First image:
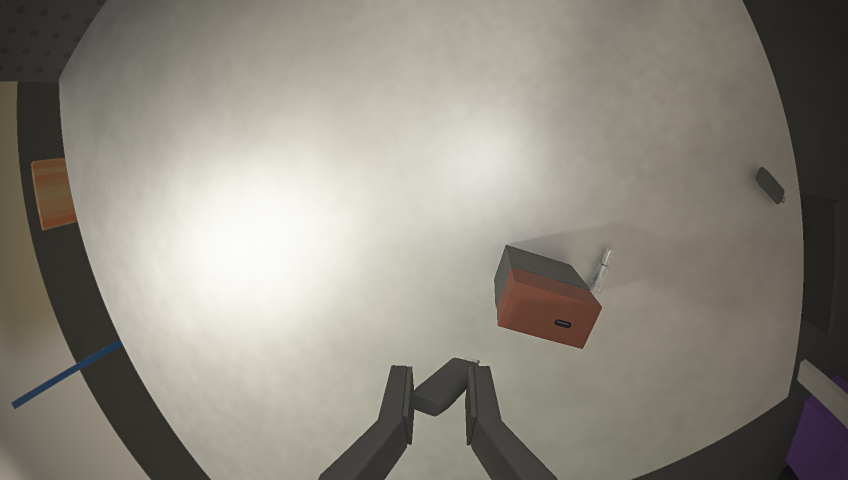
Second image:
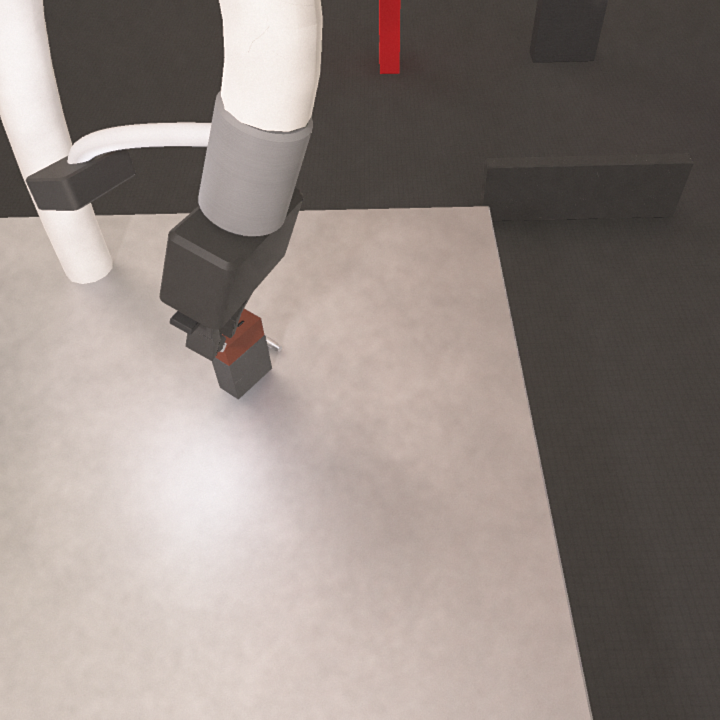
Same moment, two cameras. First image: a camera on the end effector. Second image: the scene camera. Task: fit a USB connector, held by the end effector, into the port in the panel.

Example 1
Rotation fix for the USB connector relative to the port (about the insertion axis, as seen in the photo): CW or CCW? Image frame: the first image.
CW
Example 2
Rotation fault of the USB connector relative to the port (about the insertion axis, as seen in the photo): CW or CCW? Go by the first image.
CCW
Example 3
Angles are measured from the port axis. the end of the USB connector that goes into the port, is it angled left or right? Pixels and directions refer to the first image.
right
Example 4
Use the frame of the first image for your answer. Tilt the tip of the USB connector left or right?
Left
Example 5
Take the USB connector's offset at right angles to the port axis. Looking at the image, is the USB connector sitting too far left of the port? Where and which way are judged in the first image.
Yes
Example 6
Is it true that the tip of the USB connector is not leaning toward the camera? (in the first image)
Yes
